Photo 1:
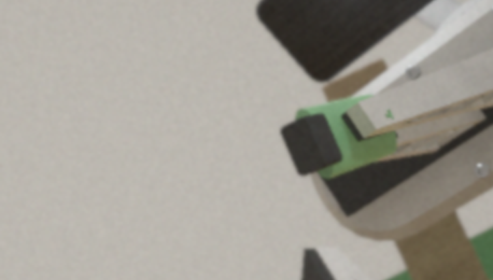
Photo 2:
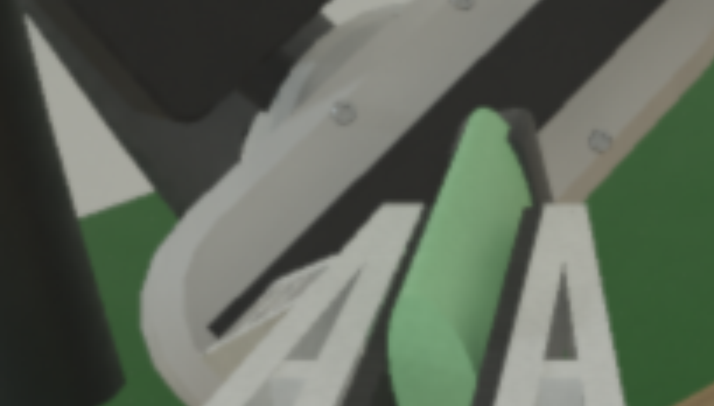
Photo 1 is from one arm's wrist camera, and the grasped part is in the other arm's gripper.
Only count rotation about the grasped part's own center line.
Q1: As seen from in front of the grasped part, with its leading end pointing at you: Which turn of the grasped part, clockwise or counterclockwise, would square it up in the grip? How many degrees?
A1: 11.2° counterclockwise
